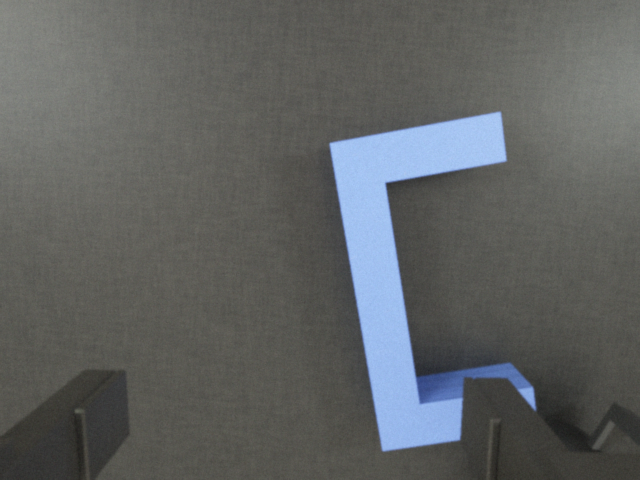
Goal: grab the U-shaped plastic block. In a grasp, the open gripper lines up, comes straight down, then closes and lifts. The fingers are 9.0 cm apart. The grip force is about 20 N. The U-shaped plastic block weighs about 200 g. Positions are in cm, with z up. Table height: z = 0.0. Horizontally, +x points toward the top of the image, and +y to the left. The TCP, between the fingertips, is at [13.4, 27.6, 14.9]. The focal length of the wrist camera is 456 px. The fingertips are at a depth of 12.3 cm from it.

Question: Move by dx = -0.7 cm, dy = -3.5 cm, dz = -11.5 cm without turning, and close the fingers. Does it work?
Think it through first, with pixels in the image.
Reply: Open fingertips: [293, 305] and [466, 308]
Their height above the table: 3.4 cm
Way in: clear.
Between the pads: nothing. They close 0.2 cm short of it.
Answer: No.
